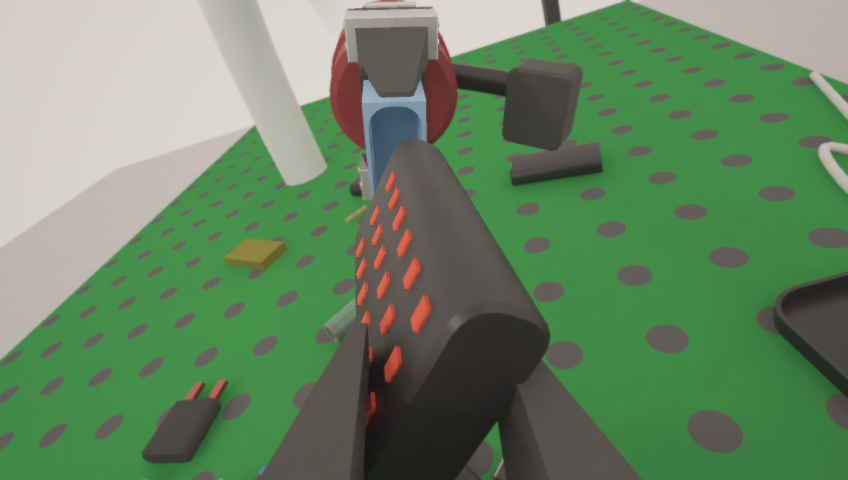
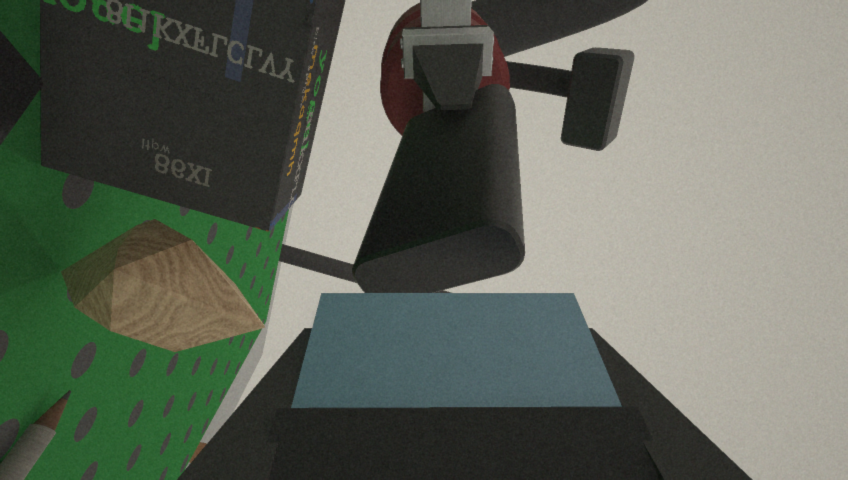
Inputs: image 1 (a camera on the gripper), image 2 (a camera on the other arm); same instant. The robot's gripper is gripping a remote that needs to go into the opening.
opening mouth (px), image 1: (397, 167)
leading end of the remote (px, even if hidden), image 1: (398, 203)
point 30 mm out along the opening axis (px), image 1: (400, 212)
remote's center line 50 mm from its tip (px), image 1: (418, 289)
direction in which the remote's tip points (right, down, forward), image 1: [-0.15, -0.46, 0.87]
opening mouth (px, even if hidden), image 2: (445, 331)
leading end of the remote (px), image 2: (433, 268)
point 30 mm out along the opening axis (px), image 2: (440, 245)
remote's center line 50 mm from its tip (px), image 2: (451, 166)
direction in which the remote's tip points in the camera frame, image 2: [-0.13, 0.62, -0.77]
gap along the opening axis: 21.4 mm
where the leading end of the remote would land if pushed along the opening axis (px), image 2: (436, 333)
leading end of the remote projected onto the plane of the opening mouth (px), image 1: (396, 172)
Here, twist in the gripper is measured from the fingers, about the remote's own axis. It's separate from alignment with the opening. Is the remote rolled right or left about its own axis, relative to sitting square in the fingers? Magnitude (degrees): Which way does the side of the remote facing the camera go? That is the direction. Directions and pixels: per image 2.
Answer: left, 24°
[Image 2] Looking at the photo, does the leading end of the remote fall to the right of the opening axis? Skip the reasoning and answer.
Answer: no
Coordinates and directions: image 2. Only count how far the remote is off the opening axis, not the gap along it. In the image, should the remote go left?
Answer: No
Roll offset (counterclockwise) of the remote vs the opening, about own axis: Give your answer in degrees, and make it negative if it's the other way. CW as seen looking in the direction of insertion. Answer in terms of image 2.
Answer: -27
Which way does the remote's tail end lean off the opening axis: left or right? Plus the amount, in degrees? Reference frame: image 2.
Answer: right, 8°
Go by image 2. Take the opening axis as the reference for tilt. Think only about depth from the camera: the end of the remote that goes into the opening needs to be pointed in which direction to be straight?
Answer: Toward the camera
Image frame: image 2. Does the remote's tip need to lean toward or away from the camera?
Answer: It needs to lean toward the camera.
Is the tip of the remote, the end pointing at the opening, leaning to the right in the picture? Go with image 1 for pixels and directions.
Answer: No
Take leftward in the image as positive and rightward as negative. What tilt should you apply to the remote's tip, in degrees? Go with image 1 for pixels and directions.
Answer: -4°
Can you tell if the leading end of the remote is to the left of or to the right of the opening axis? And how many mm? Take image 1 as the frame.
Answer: left, 0.6 mm
